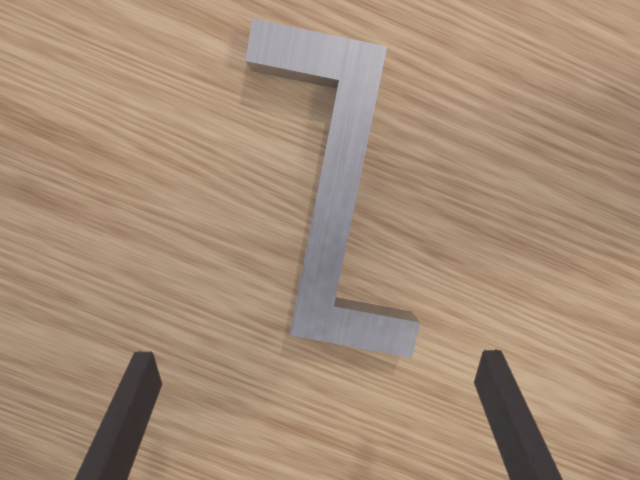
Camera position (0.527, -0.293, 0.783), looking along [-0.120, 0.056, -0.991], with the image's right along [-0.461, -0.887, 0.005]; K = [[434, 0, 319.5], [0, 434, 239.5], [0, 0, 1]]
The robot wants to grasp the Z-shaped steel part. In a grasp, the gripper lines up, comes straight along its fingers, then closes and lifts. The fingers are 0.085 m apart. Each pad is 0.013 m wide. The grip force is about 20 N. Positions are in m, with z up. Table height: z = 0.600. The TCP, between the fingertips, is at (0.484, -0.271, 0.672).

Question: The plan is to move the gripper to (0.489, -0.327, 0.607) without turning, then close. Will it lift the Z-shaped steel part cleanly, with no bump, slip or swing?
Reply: No.

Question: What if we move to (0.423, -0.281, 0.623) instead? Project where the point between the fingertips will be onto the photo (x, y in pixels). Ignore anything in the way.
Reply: (414, 433)

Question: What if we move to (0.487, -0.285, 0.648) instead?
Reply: (354, 307)

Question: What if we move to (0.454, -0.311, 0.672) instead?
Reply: (500, 392)

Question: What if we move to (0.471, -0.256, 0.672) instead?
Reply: (292, 429)

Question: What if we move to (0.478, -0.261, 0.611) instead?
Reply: (304, 325)

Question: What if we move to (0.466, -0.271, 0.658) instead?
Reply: (346, 398)

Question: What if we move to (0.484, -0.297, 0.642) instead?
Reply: (387, 293)

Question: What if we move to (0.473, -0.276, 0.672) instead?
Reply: (354, 390)
